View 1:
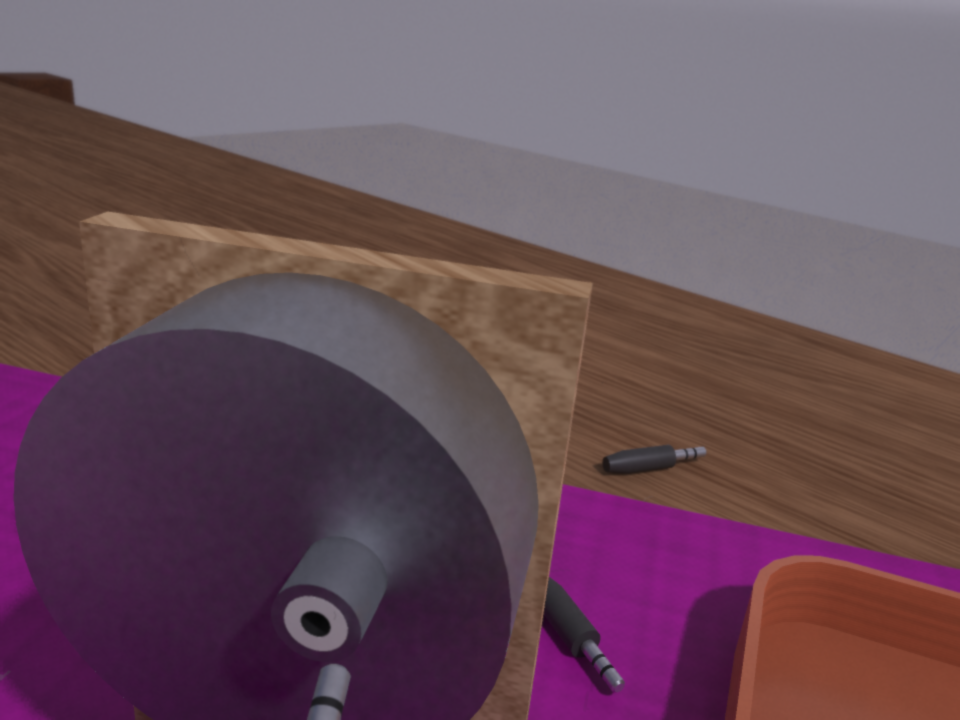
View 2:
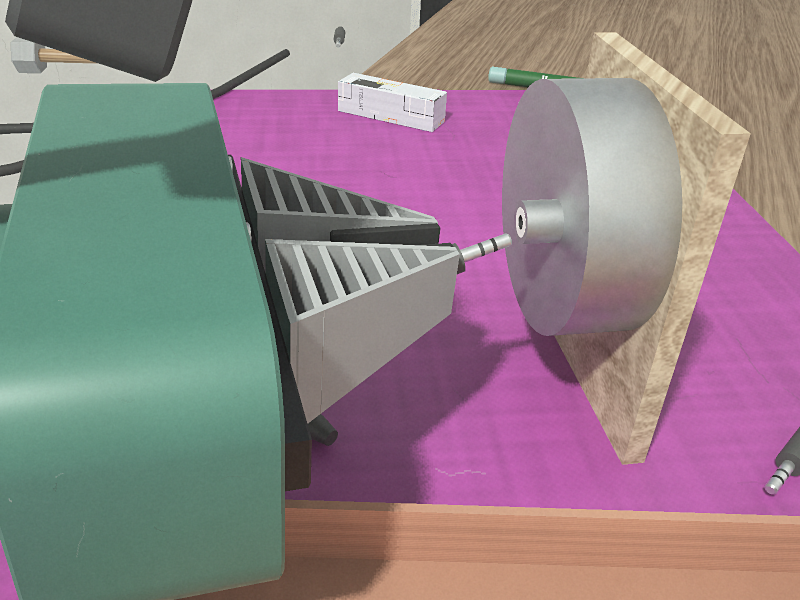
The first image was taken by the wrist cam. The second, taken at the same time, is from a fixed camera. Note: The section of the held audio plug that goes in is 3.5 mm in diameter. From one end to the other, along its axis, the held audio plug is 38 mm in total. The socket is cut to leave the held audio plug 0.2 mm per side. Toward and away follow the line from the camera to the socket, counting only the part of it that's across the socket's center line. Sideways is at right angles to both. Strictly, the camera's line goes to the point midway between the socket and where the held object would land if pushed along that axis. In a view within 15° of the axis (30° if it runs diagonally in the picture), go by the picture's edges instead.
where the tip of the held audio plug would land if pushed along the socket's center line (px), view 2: (523, 238)

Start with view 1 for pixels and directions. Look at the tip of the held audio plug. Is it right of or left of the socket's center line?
right

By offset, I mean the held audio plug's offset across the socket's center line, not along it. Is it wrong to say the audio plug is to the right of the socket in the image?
No
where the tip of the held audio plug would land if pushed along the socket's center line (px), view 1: (348, 647)

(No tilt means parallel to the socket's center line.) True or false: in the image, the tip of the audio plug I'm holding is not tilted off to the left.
False

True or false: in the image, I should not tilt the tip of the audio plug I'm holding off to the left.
True
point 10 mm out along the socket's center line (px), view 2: (483, 224)
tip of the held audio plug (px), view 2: (509, 238)
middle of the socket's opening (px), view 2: (520, 222)

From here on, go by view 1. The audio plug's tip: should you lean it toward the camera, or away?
away

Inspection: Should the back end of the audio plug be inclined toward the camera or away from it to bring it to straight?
The back end should be inclined 12° toward the camera.
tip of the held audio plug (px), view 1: (336, 669)

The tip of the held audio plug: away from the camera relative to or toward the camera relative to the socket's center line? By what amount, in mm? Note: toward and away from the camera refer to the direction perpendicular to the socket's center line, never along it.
away, 0.8 mm
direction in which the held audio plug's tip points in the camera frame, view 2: [0.93, -0.34, 0.10]
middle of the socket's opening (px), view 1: (315, 623)
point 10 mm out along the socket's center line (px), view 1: (279, 686)
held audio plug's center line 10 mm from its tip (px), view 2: (474, 252)
